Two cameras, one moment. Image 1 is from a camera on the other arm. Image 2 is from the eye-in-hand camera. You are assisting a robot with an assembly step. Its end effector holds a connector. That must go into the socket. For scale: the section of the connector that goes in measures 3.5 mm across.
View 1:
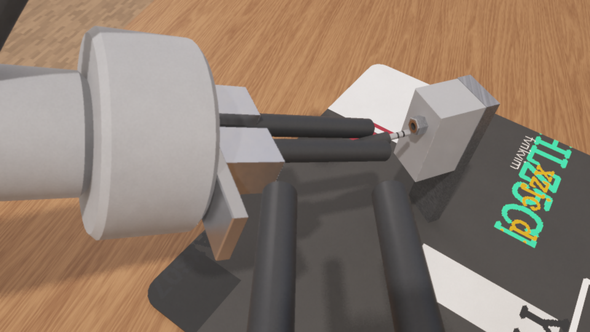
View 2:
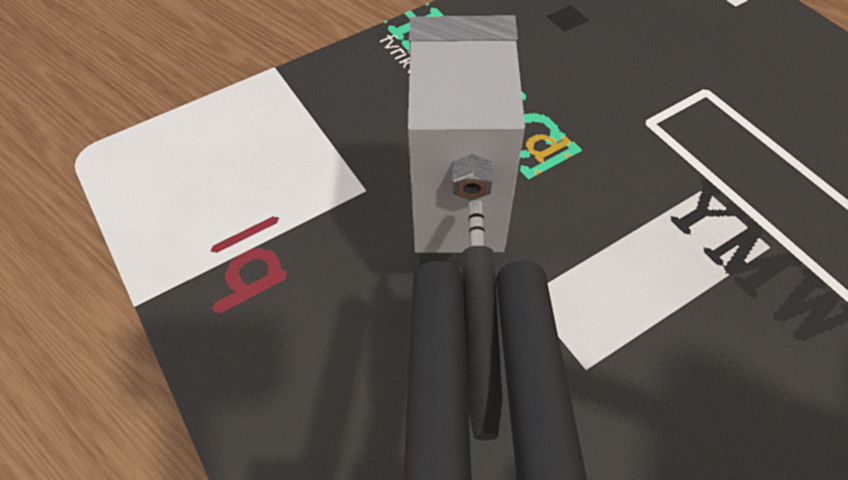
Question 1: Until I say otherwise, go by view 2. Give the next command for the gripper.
Shift the connector 0.7 mm left and 2.9 mm toward the camera. Then slide it straight in.
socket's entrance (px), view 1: [413, 126]
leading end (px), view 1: [409, 132]
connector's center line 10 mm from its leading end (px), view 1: [393, 136]
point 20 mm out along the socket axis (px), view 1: [381, 134]
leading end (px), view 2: [475, 202]
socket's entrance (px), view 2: [472, 188]
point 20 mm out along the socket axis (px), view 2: [475, 262]
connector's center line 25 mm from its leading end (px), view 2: [479, 298]
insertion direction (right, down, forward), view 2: [0.01, -0.84, 0.55]
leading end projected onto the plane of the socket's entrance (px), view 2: [475, 196]
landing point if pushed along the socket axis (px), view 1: [412, 131]

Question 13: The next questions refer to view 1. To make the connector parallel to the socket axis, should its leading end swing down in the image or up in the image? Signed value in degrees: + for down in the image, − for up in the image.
0

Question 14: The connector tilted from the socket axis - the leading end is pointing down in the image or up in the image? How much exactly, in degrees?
0°
